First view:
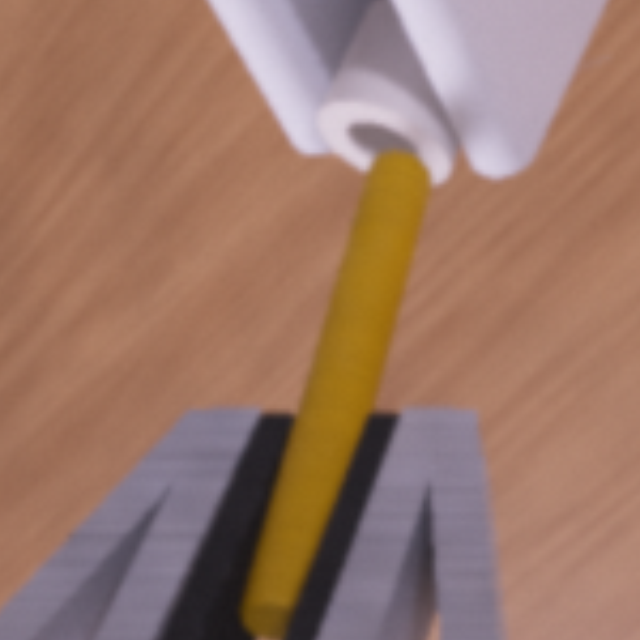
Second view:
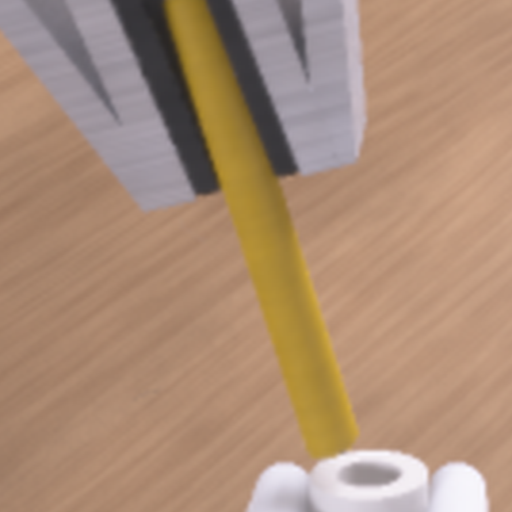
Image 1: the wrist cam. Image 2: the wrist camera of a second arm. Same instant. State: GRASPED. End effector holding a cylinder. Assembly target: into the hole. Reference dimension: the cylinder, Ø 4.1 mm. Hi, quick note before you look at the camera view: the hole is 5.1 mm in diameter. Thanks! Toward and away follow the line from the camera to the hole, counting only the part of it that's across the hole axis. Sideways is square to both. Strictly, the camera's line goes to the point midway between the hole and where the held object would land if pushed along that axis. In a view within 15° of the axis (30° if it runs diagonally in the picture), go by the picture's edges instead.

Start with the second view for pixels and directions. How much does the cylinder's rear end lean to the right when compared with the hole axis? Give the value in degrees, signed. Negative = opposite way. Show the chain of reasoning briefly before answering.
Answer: Tip at [333, 444]
30 mm back along its center line: [217, 79]
If it were straight, that would be at [340, 49]
The difference has a component of 116.7 px to the left
At about 13.34 px/mm, that's 116.7 / 13.34 = 8.7 mm
Its rear end leans asin(8.7 / 30) = 17° that way, so its tip points to the right
Answer: -17
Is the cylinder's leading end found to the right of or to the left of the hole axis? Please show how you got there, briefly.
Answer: Tip at [333, 444], hole at [369, 473]
Gap along the axis ≈ 2.4 mm
Pushed straight in, it lands at [333, 477]
Its miss has a component of 35.9 px to the left
Scale that way ≈ 13.12 px/mm
Offset = 35.9 / 13.12 = 2.7 mm
Answer: left
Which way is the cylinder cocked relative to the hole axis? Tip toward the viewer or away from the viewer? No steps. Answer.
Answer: away
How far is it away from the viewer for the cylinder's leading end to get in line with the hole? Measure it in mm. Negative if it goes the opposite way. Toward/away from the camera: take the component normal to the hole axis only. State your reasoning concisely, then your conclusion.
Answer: The second view: tip at [333, 444], hole at [369, 473]
The first view: tip at [401, 171], hole at [383, 145]
Let g be the gap along the axis, d the offset away from the second view's camera, and s the offset to the right in the second view
s ≈ -2.7 mm
In the second view it looks 2.0 mm out along the axis: 0.93 g + 0.36 d + 0.01 s = 2.0
In the first view it looks 1.7 mm across the axis (right is positive): 0.65 d - 0.76 s = 1.7
Solving: g = 2.4 mm, d = -0.5 mm
Answer: 0.5
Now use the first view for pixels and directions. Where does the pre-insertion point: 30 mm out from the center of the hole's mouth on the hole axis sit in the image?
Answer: [205, 546]
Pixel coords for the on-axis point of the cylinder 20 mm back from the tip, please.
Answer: [340, 394]
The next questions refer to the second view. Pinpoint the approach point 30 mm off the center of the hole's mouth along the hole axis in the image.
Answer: [374, 79]
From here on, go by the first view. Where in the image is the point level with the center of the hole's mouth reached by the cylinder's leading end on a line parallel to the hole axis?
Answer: [414, 141]
